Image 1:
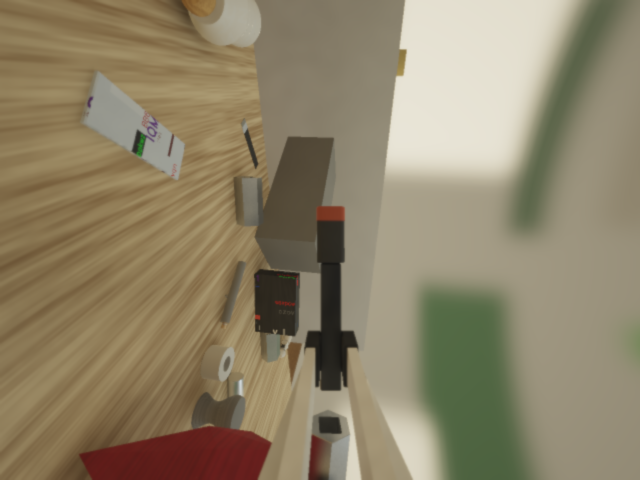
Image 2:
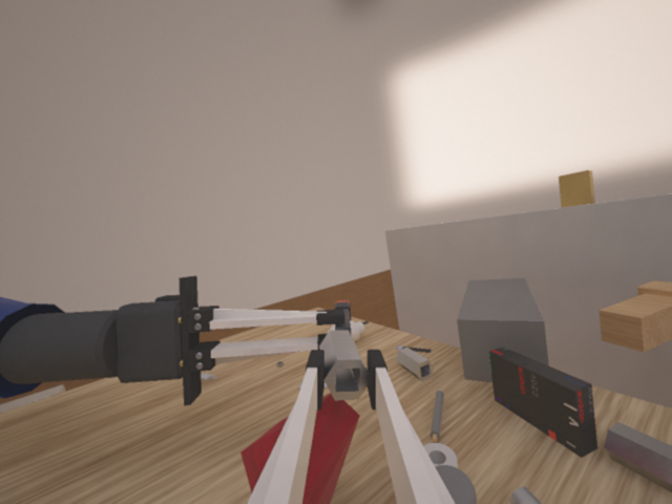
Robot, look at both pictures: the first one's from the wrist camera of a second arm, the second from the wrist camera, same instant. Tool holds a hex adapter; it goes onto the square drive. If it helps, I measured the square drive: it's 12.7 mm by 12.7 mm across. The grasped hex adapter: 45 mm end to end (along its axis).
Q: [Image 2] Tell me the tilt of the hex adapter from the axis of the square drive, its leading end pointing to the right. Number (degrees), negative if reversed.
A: -7
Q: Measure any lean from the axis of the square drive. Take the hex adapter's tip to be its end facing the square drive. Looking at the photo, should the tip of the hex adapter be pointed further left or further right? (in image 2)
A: It should be pointed further right.
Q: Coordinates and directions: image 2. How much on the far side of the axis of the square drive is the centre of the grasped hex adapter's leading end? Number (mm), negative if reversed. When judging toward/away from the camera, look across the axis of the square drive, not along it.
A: 0.9
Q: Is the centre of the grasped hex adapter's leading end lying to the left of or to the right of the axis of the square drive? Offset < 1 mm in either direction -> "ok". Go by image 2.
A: Left
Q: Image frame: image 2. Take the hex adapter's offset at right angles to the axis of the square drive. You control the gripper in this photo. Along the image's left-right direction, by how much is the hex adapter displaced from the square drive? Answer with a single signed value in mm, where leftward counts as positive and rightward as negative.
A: +3.7 mm
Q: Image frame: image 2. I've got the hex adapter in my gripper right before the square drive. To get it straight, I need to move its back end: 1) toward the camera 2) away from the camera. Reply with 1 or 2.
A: 1
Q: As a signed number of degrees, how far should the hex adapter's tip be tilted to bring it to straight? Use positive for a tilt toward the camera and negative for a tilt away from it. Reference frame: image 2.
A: -5°
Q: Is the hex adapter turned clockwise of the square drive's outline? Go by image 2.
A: Yes.
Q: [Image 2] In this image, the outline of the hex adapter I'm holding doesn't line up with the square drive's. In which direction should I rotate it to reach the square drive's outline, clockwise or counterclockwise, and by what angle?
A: Counterclockwise, 5°.
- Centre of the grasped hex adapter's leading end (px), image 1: (329, 424)
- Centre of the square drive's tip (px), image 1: (330, 386)
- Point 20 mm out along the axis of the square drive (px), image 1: (330, 420)
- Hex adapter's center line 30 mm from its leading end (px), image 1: (325, 472)
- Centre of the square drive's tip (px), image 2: (343, 336)
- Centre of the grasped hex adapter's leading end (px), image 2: (338, 345)
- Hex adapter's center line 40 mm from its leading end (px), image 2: (346, 375)
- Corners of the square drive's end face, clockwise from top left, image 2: (335, 329), (349, 328), (350, 342), (336, 343)
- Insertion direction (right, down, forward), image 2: [-0.01, 0.01, 1.00]
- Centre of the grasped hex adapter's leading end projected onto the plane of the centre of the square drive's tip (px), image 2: (338, 337)
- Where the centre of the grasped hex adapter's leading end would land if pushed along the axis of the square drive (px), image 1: (329, 389)
